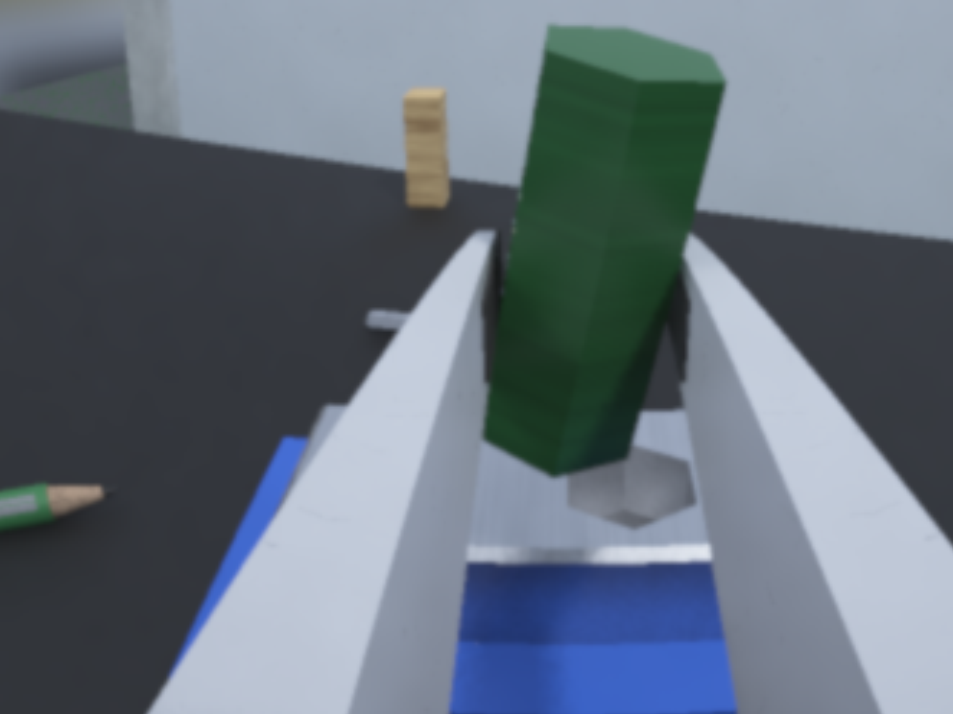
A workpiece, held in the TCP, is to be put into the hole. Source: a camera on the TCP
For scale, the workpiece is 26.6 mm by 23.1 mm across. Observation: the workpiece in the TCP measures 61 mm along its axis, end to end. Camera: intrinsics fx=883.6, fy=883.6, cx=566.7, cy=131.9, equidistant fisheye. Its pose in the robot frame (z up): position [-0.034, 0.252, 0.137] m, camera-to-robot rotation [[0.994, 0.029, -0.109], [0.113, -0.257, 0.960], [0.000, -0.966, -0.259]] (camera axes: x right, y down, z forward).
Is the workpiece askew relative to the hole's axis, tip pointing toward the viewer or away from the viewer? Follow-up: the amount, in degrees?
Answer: away, 5 degrees
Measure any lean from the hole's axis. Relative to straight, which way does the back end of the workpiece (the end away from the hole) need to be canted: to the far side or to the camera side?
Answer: Far side
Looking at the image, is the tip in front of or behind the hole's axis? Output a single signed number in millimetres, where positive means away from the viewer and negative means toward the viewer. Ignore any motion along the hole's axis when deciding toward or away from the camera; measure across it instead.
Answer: -17.2
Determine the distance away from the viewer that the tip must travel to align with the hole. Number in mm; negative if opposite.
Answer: 17.2
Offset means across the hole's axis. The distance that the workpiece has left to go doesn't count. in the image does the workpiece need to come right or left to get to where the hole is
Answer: right
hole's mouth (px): (630, 483)
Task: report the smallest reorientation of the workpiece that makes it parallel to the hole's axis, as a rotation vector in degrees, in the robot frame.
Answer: [-4, -10, 0]
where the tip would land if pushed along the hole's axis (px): (556, 541)
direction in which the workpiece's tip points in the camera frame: [-0.17, 0.92, 0.34]
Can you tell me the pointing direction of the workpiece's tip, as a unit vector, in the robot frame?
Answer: [-0.18, 0.07, -0.98]
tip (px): (555, 423)
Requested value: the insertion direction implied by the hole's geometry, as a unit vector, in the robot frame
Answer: [0.00, 0.00, -1.00]
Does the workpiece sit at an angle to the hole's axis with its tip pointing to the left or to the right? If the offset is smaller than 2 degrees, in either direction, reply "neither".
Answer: left
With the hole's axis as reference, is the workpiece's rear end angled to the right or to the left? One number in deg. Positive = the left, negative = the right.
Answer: -10
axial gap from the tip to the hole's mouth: 25.4 mm
